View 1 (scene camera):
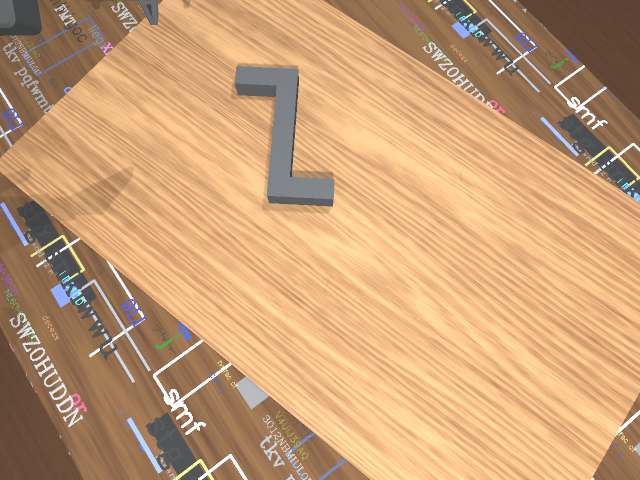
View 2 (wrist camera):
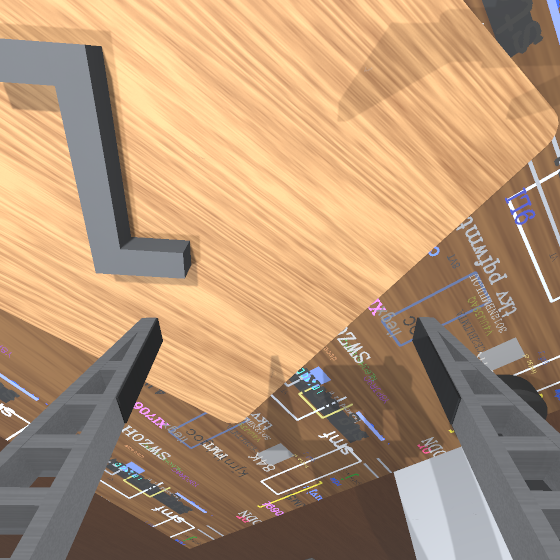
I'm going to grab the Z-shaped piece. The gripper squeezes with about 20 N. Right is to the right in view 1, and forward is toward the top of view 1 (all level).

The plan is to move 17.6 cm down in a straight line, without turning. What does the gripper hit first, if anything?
The table
